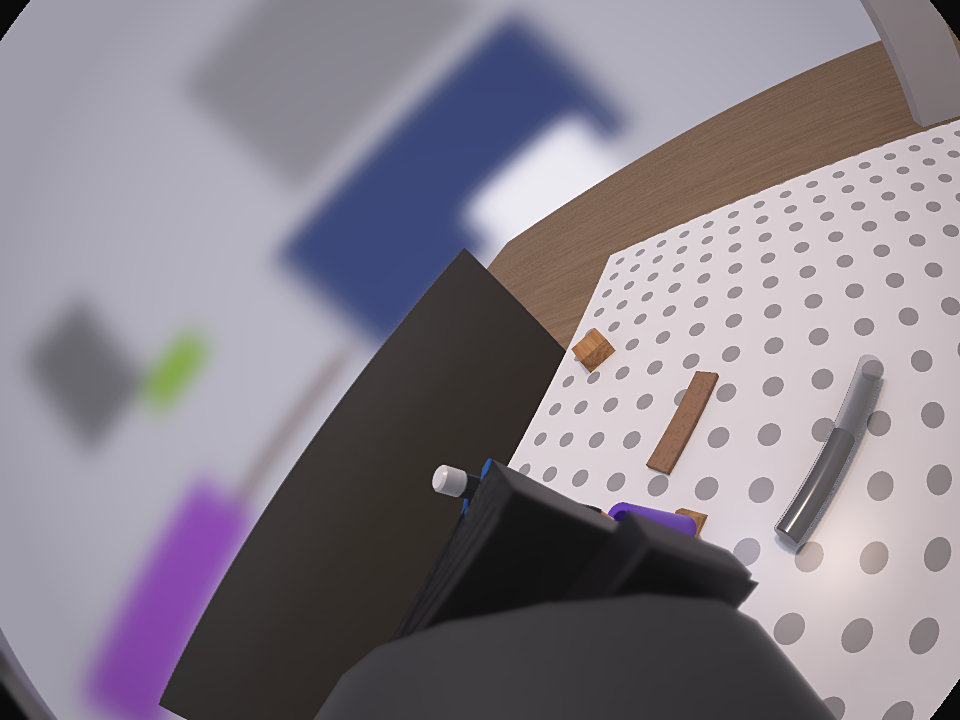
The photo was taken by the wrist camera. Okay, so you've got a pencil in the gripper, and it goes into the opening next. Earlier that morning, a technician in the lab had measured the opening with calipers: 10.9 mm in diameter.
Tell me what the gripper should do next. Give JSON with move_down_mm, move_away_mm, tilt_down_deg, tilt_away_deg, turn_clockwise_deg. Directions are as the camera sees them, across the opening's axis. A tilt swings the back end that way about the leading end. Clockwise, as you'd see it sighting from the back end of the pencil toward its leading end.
{"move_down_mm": 0.0, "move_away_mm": 0.3, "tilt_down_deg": 0, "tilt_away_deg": 0, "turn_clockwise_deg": 0}

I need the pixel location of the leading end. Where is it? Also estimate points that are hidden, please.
(613, 519)

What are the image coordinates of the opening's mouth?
(620, 520)

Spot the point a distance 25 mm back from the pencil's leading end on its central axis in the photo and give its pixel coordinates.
(580, 513)

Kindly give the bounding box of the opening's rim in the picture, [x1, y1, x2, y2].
[611, 510, 629, 531]

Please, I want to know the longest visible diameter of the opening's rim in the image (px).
21

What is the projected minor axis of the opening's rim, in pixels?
16

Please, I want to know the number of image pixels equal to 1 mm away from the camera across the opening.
1.5

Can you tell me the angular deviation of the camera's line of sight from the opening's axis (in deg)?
37

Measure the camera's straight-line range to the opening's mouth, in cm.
19.2 cm

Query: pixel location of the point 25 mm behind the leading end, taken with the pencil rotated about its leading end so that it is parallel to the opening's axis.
(580, 513)

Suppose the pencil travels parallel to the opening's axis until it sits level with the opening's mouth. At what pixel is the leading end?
(620, 520)

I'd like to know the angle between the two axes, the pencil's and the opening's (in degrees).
0

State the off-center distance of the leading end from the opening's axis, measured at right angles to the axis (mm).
0.3
